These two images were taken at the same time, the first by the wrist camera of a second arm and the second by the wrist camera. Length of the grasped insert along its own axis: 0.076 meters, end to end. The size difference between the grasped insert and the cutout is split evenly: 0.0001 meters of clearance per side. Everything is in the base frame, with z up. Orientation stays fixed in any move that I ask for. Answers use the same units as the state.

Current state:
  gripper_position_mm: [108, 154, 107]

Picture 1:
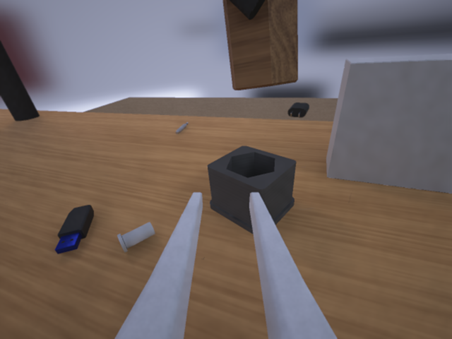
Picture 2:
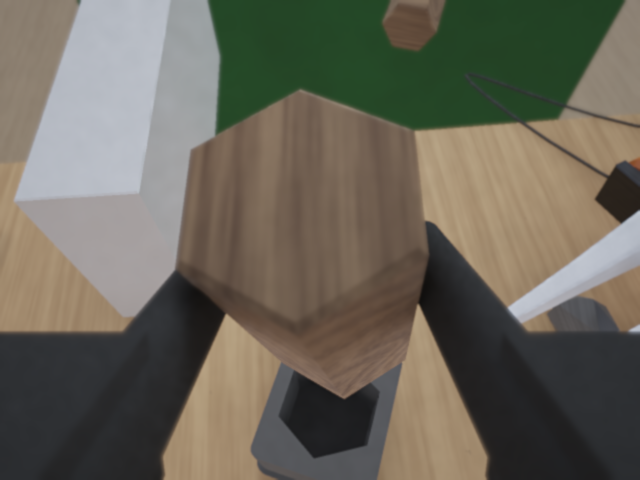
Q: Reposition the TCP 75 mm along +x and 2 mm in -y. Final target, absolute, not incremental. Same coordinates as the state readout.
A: [183, 152, 107]
